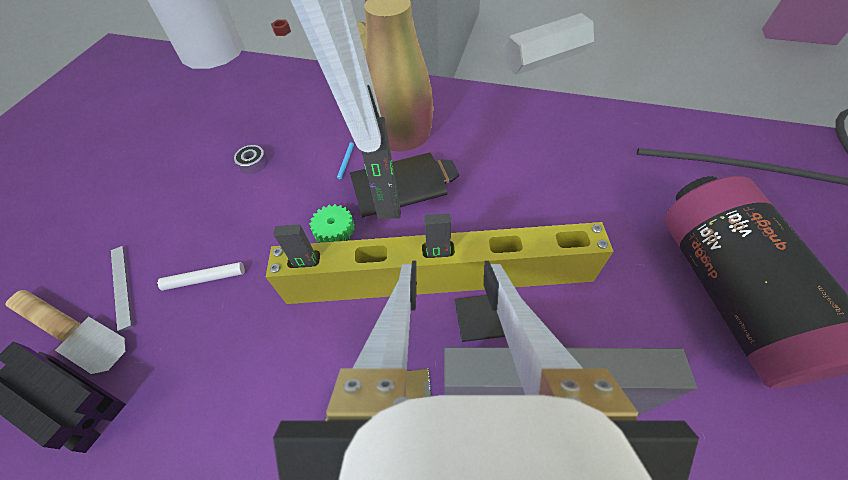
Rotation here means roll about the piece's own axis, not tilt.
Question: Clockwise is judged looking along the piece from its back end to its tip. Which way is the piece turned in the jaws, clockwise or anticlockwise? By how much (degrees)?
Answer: clockwise, 6°

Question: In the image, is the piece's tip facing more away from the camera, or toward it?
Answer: away
